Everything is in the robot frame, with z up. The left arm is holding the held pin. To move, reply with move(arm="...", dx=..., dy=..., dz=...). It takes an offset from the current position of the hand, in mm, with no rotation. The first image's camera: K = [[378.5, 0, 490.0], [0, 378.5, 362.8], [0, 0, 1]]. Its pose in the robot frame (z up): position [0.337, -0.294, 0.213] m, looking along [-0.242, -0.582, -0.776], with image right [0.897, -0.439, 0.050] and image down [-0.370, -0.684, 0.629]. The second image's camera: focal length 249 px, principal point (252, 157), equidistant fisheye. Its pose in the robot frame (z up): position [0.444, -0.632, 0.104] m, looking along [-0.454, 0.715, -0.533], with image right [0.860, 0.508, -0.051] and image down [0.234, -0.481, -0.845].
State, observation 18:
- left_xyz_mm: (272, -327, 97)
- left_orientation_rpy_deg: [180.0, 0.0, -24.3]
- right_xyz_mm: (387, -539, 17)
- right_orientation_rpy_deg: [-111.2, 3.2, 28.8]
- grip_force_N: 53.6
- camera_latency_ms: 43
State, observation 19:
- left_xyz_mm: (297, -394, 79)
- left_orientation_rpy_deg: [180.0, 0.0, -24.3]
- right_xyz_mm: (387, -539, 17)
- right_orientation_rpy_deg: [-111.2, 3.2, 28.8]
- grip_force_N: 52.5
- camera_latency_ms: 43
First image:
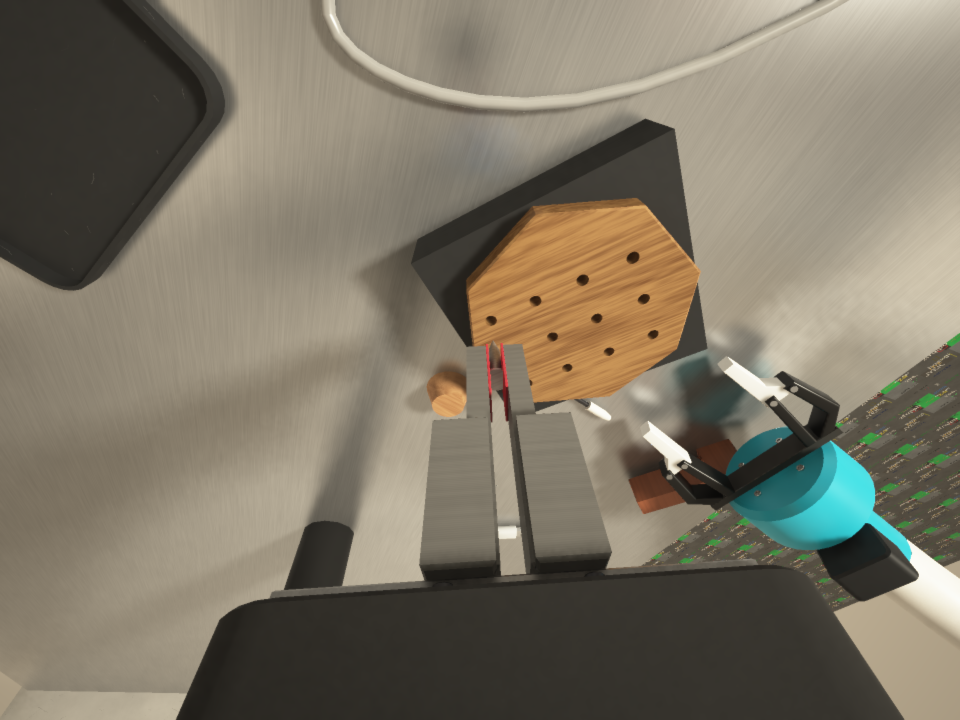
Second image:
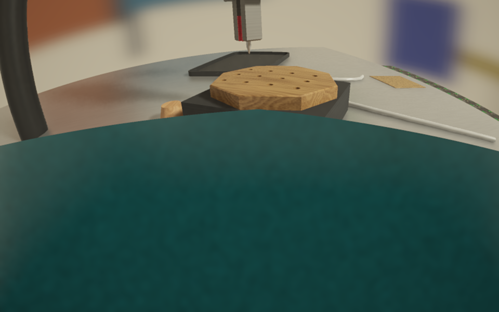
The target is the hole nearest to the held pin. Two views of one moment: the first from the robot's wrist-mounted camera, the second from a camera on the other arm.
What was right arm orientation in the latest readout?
[-111.2, 3.2, 28.8]

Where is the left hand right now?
(297, -394, 79)
